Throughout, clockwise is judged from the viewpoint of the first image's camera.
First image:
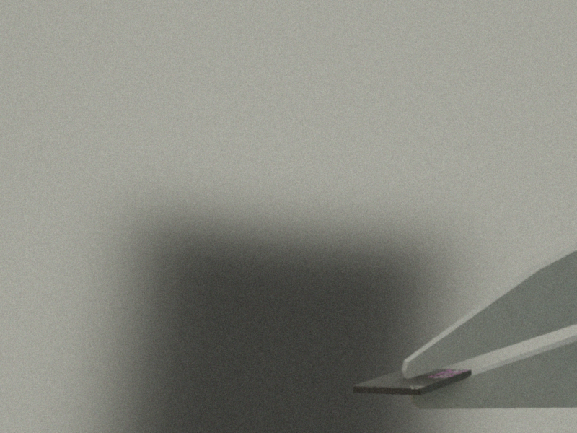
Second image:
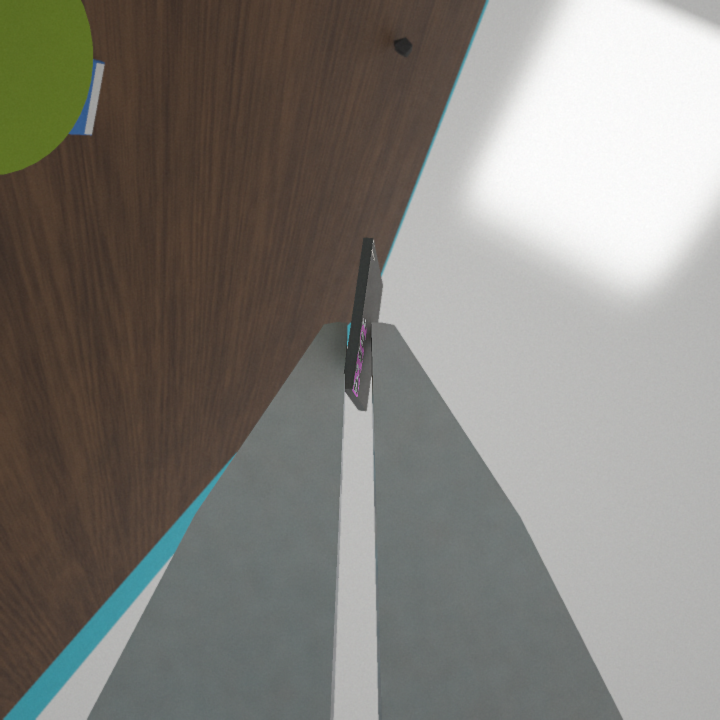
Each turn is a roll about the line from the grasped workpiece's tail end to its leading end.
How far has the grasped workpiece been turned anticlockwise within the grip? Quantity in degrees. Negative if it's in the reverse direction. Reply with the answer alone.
-7.5
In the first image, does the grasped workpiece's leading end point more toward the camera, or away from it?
toward
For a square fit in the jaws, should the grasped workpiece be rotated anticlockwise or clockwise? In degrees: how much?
anticlockwise, 7.5 degrees
